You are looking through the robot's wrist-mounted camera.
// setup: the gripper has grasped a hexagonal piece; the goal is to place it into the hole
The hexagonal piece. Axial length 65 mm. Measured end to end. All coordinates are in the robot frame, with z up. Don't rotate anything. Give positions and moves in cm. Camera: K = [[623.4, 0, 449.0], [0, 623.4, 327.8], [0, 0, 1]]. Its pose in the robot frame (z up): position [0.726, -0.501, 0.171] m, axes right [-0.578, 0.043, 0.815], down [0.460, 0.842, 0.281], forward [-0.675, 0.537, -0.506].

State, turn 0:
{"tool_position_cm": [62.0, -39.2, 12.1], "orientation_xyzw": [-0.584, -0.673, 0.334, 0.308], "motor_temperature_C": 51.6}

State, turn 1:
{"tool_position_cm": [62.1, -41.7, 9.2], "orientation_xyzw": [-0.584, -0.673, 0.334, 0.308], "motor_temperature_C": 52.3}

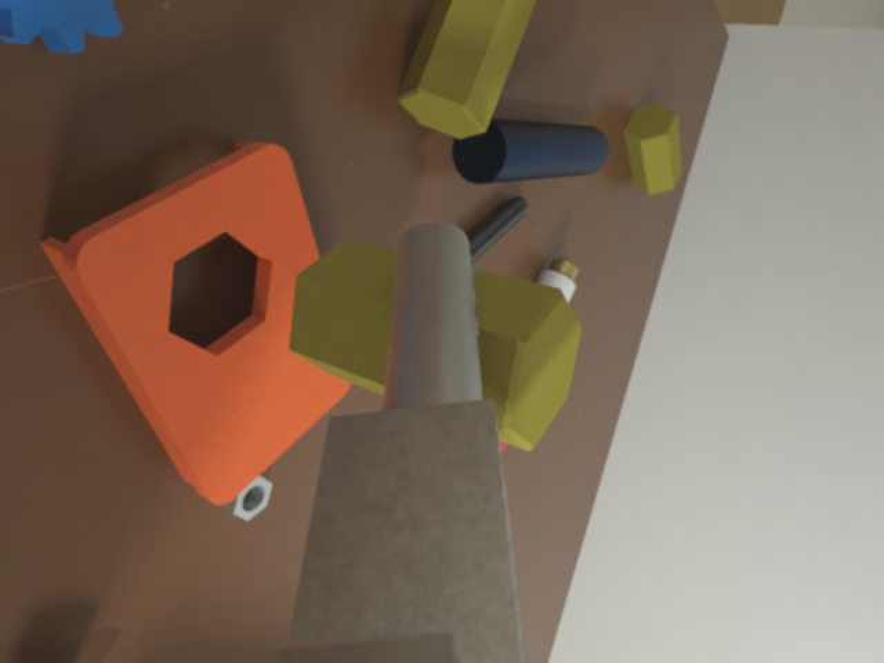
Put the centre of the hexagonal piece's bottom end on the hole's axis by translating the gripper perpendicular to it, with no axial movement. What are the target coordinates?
[63.0, -41.5, 9.2]
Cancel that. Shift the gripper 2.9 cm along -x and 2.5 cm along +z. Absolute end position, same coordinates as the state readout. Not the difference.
[59.2, -41.7, 11.7]
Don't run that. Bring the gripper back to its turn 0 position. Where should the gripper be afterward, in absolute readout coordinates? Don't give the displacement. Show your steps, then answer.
Now at [62.1, -41.7, 9.2]
Move by [-0.1, 2.5, 2.9]
x: 62.1 - 0.1 = 62.0
y: -41.7 + 2.5 = -39.2
z: 9.2 + 2.9 = 12.1
Answer: [62.0, -39.2, 12.1]
